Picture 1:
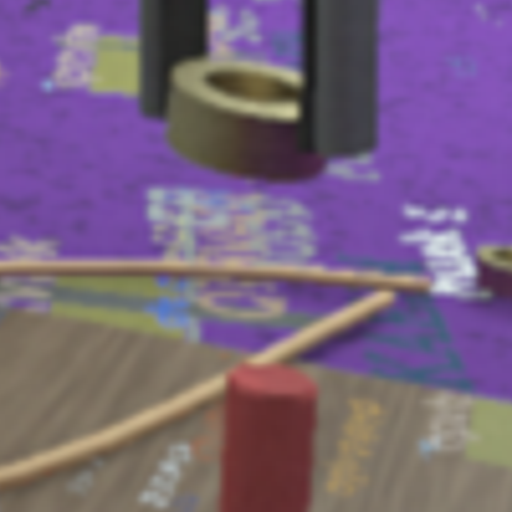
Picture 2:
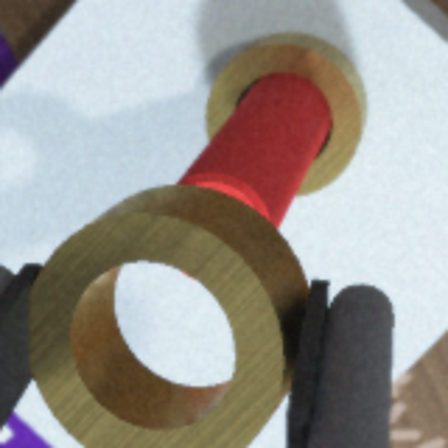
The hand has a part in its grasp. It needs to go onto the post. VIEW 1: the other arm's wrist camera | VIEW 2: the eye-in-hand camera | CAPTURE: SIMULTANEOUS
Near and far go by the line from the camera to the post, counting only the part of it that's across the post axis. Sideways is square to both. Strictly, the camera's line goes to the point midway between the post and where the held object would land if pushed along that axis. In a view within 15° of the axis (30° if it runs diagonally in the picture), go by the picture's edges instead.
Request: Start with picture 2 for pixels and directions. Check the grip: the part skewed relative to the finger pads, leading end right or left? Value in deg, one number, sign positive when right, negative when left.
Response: 11
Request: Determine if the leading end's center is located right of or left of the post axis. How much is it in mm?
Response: right, 2.2 mm
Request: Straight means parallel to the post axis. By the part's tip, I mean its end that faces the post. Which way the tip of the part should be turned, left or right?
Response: It should be turned to the left.
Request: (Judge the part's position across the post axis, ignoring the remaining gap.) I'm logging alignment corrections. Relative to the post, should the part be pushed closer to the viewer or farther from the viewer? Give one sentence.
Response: It should be pushed farther from the viewer.
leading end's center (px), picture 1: (244, 151)
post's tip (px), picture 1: (272, 378)
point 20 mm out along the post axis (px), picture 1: (280, 249)
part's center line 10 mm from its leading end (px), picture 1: (254, 88)
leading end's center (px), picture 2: (190, 308)
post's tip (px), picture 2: (212, 231)
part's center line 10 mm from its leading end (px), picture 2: (152, 345)
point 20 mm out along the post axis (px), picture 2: (174, 290)
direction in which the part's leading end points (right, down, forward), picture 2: [0.27, -0.14, 0.95]
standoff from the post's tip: 34.2 mm
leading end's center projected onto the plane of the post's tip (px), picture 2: (252, 202)
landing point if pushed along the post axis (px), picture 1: (231, 372)
